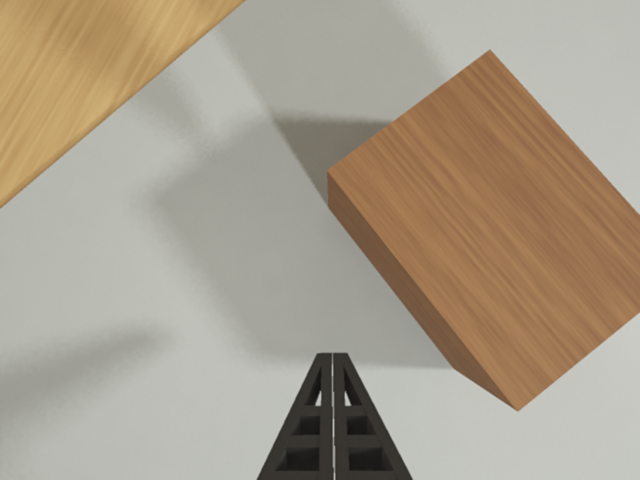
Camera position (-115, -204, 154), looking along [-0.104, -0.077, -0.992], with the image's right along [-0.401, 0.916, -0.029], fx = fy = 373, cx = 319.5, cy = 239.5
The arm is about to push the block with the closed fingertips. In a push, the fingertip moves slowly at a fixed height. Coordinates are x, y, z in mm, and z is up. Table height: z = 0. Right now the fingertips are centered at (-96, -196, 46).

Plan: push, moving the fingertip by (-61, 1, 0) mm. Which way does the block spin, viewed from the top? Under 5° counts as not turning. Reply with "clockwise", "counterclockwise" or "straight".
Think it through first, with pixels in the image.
The push goes from (332, 362) to (418, 169).
In the image, it goes mostly up.
The center of mass is at (469, 232). Projected to the push's height, it's at (494, 222).
The push's line passes left of the center of mass.
Pushing up, left of the center of mass, turns it clockwise.
Answer: clockwise
